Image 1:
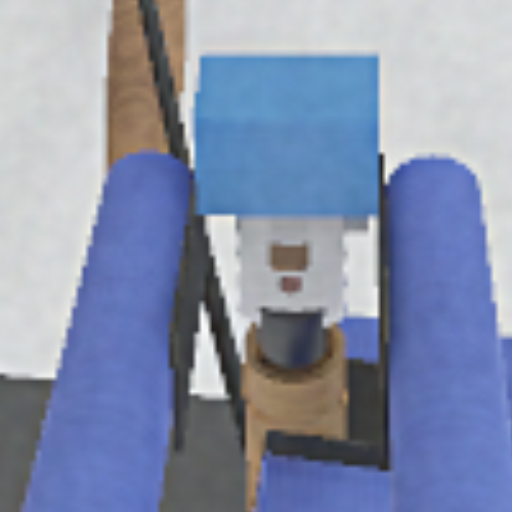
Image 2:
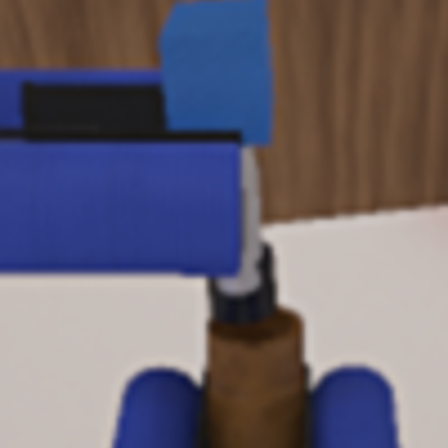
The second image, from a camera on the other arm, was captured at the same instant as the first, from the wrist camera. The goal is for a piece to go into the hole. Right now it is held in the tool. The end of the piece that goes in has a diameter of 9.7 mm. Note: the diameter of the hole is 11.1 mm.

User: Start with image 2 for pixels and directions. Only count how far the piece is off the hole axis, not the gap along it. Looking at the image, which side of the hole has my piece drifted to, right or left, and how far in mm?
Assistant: Left, 1.4 mm
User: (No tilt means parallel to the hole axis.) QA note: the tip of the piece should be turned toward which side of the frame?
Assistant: Left
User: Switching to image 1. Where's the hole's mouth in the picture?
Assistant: (294, 344)
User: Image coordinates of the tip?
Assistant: (293, 339)
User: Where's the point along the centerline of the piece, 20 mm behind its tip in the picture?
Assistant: (290, 223)
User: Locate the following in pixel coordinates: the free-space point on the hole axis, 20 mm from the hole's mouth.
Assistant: (291, 222)
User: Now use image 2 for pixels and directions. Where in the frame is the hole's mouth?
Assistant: (254, 323)
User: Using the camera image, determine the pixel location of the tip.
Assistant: (243, 309)
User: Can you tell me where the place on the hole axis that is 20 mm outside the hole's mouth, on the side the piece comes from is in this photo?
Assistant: (250, 186)
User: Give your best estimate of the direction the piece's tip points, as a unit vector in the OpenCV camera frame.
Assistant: [0.08, 0.96, 0.26]
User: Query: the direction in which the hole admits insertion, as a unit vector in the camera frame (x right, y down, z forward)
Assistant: [0.02, 0.96, 0.26]
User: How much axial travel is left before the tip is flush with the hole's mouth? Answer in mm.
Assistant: 2.2 mm
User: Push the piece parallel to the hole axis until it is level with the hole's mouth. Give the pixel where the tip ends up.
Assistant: (244, 324)
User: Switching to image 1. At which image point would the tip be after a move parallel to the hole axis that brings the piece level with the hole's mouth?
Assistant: (294, 352)
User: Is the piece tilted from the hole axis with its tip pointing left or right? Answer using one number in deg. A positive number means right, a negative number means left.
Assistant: 0
